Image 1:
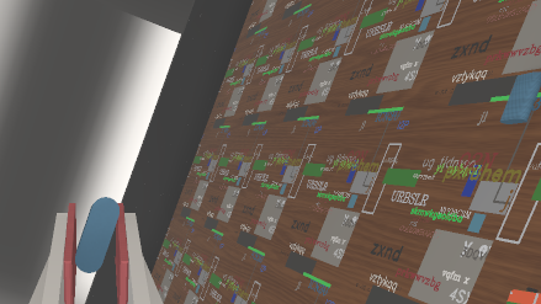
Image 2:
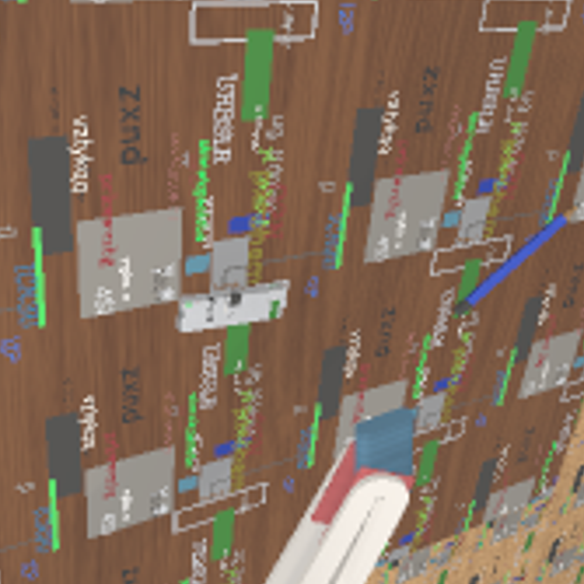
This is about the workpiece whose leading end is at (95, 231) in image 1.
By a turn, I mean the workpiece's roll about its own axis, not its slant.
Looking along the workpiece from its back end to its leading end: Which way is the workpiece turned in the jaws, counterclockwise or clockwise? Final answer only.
Clockwise

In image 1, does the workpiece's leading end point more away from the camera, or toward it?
Away
